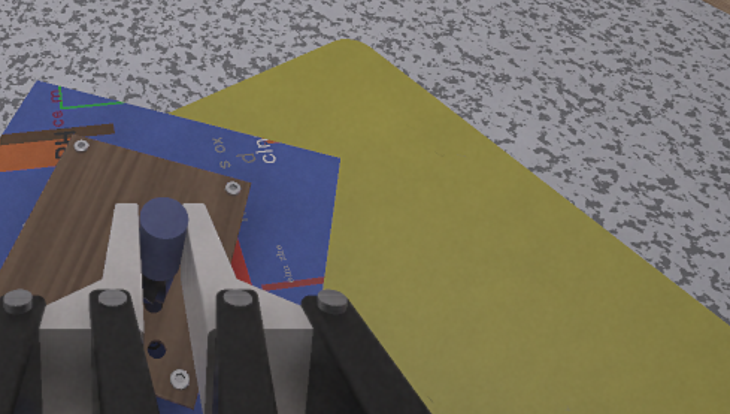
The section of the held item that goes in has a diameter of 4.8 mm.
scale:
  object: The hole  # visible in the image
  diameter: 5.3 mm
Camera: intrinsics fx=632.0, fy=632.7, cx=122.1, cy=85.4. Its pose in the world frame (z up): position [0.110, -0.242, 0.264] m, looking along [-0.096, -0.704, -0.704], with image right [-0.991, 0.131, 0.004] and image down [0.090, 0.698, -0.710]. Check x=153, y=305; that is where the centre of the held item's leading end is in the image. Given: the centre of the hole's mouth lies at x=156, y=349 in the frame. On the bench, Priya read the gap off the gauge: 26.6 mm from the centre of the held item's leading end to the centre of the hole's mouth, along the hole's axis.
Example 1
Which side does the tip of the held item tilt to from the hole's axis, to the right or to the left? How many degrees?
1 degree left

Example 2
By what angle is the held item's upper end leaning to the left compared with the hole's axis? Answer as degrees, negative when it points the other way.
-1

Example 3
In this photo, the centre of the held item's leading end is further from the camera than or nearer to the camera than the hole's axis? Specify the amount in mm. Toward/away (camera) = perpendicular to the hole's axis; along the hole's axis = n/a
1 mm nearer

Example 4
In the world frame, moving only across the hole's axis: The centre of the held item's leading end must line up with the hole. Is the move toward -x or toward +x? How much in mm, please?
2 mm -x

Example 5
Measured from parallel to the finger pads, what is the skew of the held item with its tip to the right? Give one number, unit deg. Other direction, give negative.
-1

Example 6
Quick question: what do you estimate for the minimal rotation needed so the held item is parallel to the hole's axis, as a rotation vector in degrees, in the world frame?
[1, 1, 0]

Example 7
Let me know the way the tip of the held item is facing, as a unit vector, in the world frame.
[0.02, -0.01, -1.00]

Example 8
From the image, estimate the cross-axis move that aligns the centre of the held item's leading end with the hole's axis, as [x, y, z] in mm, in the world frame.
[-2.1, 0.0, 0.0]

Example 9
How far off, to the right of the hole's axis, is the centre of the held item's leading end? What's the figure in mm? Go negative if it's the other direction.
-2

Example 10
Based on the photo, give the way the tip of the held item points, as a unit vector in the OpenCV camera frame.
[-0.02, 0.70, 0.71]

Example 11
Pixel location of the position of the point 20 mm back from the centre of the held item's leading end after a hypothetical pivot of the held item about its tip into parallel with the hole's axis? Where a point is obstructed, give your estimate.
x=156, y=264

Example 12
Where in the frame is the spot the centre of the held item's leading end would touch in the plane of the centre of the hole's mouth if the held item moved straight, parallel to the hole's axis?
x=149, y=350

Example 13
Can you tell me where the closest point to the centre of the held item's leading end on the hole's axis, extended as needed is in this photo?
x=161, y=304
